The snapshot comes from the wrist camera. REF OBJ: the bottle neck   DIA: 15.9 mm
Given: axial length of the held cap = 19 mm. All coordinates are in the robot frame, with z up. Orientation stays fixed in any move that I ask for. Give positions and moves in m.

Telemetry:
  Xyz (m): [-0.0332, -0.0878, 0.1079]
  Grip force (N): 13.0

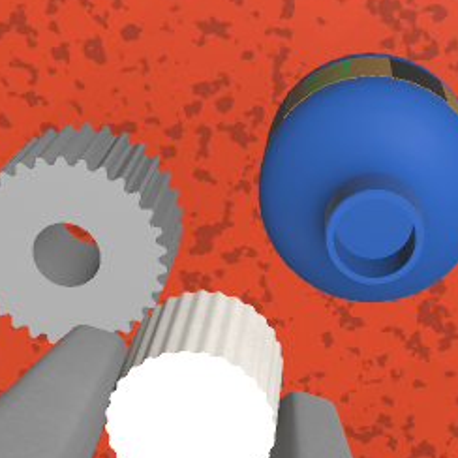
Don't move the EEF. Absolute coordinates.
[-0.0332, -0.0878, 0.1079]
